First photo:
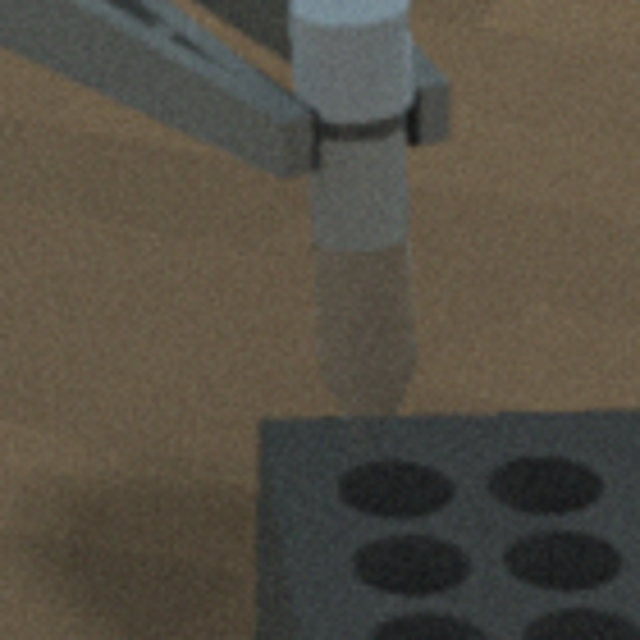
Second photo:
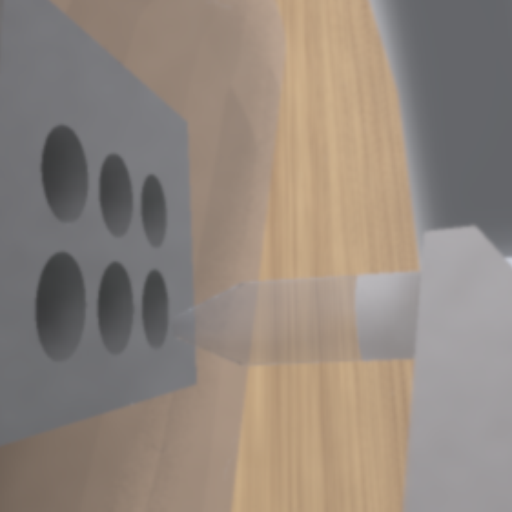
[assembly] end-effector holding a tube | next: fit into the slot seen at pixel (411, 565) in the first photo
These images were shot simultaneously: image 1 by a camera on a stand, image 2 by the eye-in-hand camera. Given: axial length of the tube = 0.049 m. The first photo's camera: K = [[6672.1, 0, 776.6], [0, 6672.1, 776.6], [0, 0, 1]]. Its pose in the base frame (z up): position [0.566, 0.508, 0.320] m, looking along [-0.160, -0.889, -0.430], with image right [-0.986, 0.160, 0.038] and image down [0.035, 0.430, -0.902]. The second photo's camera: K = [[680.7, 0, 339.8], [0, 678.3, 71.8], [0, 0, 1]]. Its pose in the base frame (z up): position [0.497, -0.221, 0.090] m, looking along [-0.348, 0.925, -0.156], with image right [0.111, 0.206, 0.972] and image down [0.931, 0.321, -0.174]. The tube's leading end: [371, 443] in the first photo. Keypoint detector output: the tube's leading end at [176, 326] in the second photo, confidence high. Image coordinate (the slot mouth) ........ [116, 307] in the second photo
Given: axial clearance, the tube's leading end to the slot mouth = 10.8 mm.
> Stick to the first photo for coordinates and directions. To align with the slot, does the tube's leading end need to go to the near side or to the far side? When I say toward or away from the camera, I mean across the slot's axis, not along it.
near side
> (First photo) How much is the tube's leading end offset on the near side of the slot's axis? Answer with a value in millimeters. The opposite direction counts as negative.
-6.5
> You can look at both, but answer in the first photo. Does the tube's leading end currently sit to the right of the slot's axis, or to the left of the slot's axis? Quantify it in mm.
left, 4.5 mm
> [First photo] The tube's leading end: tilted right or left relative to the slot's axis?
right
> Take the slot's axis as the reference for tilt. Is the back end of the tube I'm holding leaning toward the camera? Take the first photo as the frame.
No.
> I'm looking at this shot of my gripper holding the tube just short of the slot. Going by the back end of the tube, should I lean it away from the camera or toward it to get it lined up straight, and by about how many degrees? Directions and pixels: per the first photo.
Toward the camera, 3°
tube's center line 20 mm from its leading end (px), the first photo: [362, 268]
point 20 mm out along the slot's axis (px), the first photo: [416, 397]
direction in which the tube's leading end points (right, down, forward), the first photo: [0.02, 0.88, 0.48]
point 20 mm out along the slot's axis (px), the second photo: [255, 290]
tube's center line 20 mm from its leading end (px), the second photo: [328, 318]
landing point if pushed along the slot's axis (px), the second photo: [95, 336]
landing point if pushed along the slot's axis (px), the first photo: [369, 533]
